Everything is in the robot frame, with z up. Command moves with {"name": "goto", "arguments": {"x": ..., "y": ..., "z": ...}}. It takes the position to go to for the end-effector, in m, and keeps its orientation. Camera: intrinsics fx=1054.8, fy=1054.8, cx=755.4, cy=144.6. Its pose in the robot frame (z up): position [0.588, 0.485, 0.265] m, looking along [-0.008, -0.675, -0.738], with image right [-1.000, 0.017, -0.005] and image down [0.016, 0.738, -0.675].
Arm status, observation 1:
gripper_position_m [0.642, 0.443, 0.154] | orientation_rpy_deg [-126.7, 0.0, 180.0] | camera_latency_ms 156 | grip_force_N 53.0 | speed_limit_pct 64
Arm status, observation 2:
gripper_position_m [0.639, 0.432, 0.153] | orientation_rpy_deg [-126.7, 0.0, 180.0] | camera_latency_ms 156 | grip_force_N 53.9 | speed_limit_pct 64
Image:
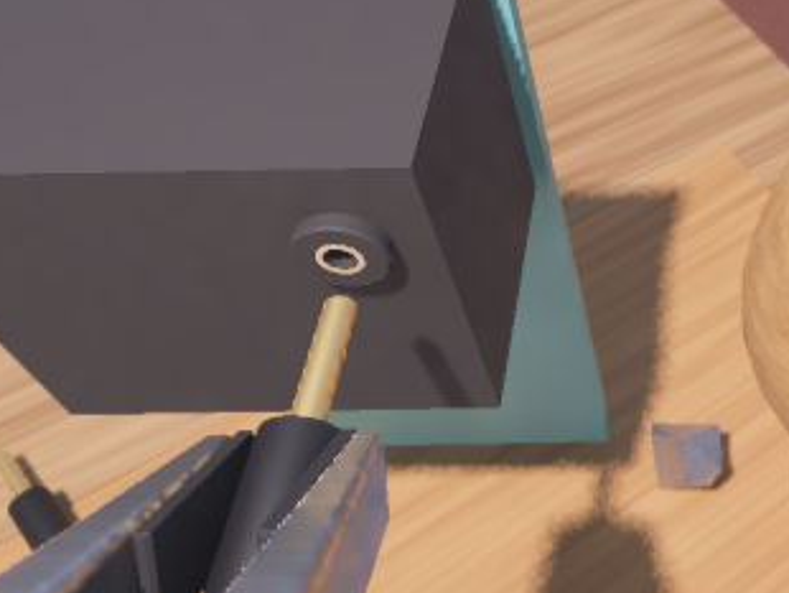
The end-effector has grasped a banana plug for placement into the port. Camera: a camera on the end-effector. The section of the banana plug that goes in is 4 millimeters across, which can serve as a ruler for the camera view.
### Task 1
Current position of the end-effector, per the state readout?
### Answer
[0.639, 0.432, 0.153]
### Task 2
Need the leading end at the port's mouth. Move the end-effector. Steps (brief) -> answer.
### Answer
Now at [0.639, 0.432, 0.153]
Move by [0.002, -0.007, -0.001]
x: 0.639 + 0.002 = 0.641
y: 0.432 - 0.007 = 0.425
z: 0.153 - 0.001 = 0.152
Final answer: {"name": "goto", "arguments": {"x": 0.641, "y": 0.425, "z": 0.152}}
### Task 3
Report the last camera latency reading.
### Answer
156 ms
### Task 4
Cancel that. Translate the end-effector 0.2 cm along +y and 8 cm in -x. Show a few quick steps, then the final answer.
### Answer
Now at [0.639, 0.432, 0.153]
Move by [-0.080, 0.002, 0.000]
x: 0.639 - 0.080 = 0.559
y: 0.432 + 0.002 = 0.434
z: 0.153 + 0.000 = 0.153
Final answer: {"name": "goto", "arguments": {"x": 0.559, "y": 0.434, "z": 0.153}}
